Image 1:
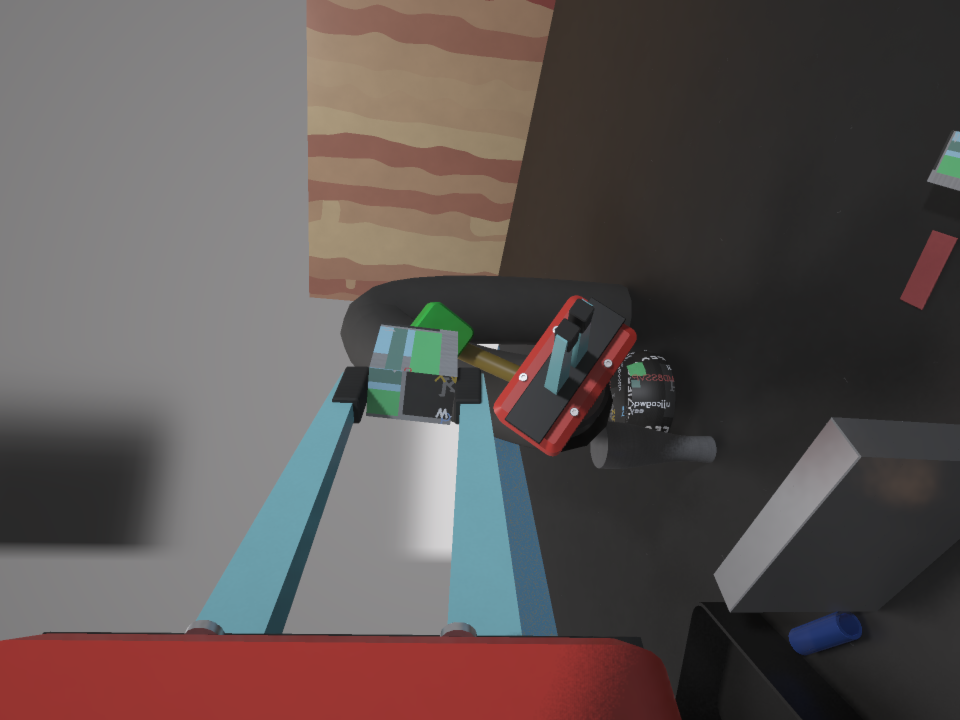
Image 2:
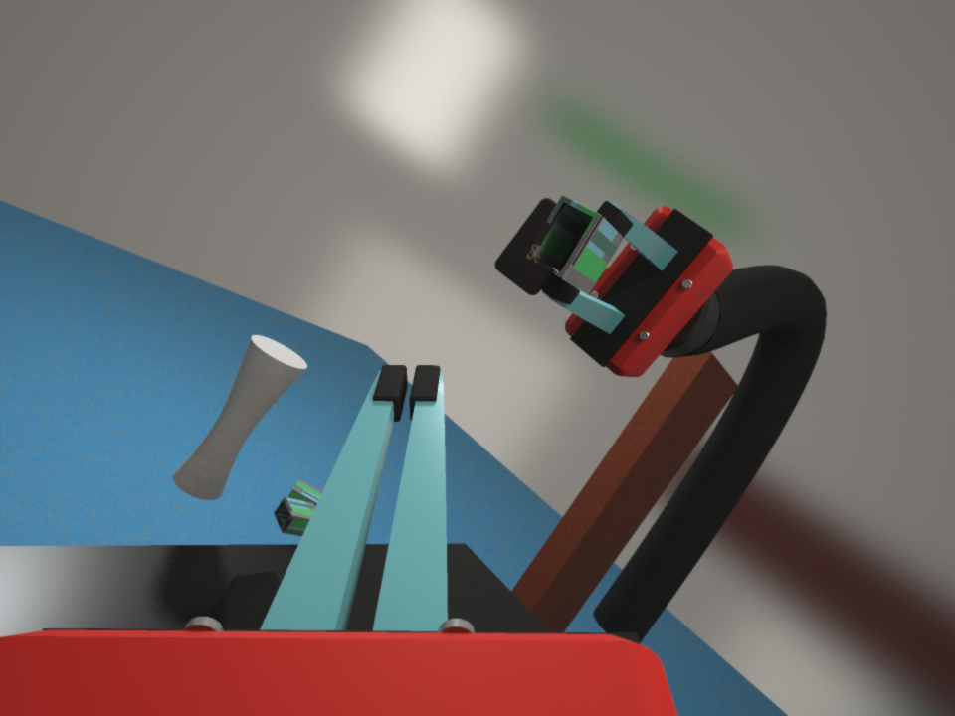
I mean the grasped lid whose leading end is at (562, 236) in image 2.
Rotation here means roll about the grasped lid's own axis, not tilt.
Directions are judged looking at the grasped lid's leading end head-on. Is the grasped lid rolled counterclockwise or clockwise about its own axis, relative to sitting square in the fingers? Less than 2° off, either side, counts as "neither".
counterclockwise
